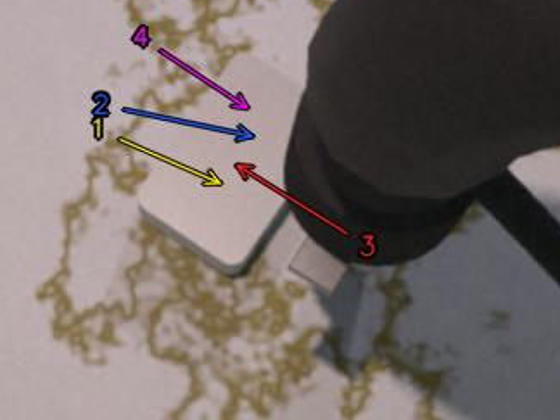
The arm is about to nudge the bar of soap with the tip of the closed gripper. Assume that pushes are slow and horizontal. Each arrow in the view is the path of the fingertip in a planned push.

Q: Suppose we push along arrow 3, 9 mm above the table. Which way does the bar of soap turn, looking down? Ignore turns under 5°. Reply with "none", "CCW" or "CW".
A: none
